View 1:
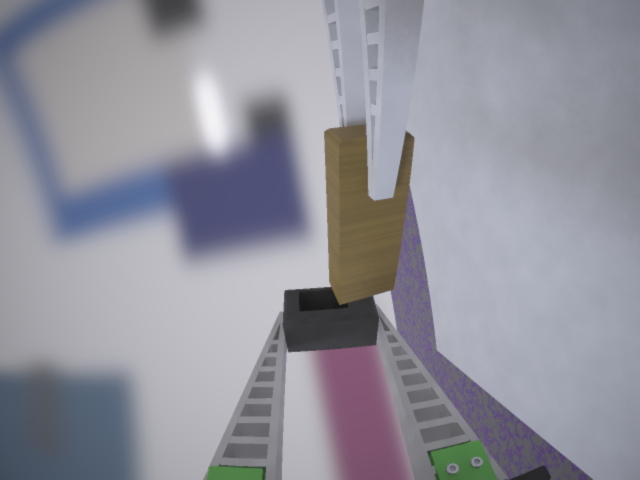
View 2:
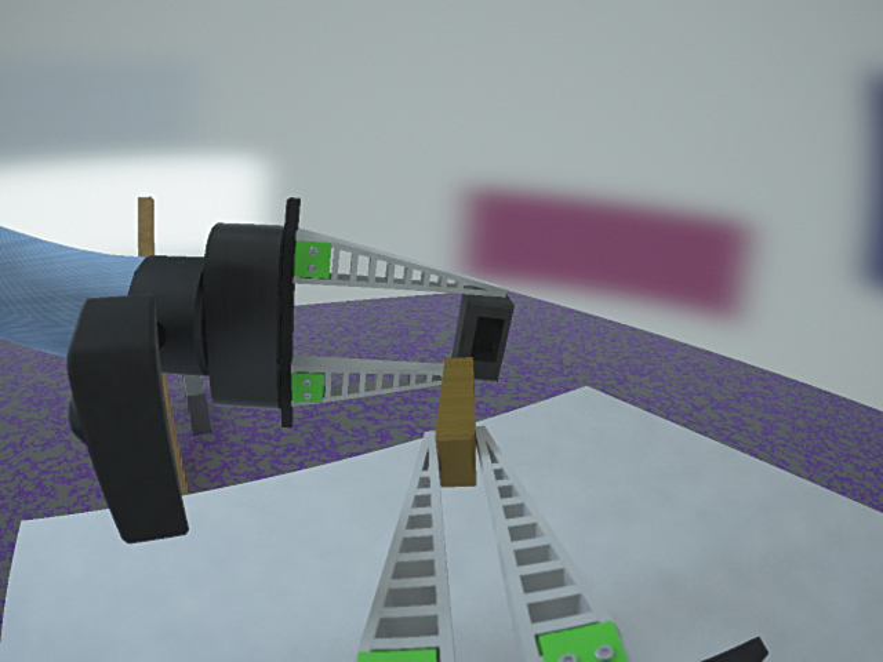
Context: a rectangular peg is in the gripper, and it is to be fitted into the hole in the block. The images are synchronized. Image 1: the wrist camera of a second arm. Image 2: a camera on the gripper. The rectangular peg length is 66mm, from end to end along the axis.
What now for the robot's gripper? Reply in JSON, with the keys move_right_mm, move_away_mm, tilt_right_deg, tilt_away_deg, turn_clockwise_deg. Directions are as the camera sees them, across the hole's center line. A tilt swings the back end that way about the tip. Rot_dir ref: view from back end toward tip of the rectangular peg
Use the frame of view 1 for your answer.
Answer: {"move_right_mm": -16.3, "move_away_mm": 11.4, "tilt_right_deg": -1, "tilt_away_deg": 7, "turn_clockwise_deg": 13}
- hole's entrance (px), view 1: (324, 299)
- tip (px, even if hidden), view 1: (361, 287)
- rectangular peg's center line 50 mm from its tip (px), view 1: (367, 178)
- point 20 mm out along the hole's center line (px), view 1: (322, 265)
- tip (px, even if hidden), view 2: (460, 379)
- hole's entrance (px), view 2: (487, 340)
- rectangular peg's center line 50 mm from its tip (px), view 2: (457, 438)
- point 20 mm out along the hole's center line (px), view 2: (493, 356)
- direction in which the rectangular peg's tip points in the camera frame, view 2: [0.06, -0.35, 0.93]
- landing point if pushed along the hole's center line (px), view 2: (457, 363)
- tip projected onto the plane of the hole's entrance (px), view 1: (360, 316)
